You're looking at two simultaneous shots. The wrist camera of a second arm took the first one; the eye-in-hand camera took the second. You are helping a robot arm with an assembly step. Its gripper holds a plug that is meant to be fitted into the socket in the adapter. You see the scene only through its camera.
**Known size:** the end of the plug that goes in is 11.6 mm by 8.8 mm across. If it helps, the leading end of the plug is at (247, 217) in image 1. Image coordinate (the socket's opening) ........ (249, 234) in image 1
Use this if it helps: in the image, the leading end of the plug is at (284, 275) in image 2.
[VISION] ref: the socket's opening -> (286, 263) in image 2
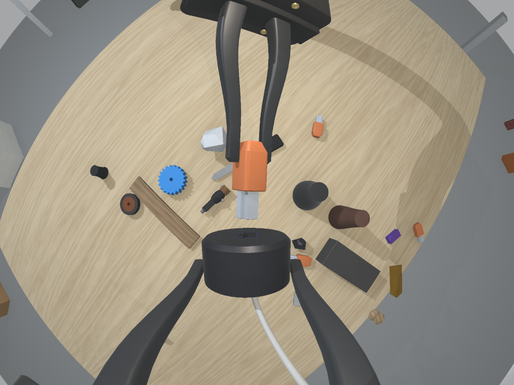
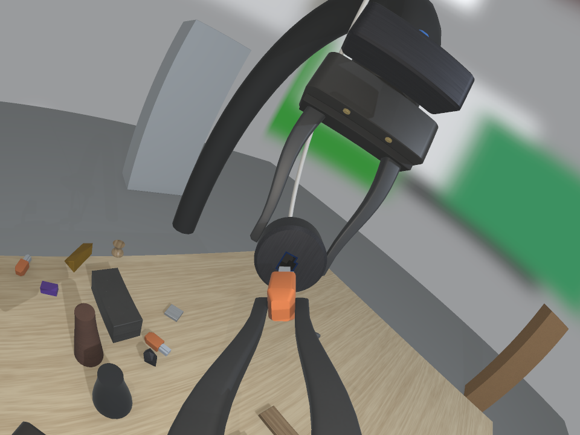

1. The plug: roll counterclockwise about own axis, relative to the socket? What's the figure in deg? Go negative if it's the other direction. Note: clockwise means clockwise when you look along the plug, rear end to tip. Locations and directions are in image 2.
31

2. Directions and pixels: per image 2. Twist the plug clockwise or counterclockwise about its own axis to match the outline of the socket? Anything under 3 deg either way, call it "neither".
Clockwise

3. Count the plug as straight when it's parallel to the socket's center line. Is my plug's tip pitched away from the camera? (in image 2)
Yes.

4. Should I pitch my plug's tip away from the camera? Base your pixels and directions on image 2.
No.

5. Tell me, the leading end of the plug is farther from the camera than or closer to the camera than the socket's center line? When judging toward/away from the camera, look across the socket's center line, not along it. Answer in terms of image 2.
Farther

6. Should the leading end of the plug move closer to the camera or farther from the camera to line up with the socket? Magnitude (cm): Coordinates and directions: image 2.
Closer, 0.42 cm

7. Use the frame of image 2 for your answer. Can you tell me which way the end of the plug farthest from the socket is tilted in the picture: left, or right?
Left
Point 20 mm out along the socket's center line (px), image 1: (249, 197)
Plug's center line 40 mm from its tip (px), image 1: (250, 145)
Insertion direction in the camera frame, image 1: [0.01, 1.00, 0.06]
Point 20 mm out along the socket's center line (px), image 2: (286, 277)
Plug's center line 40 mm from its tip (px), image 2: (280, 309)
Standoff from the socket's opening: 0.87 cm
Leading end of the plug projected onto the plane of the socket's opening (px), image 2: (285, 269)
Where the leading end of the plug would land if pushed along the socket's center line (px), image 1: (247, 233)

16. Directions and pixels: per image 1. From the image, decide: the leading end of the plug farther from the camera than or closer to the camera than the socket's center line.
Farther

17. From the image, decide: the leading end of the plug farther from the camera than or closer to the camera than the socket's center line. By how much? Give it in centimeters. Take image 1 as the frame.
Farther, 0.41 cm
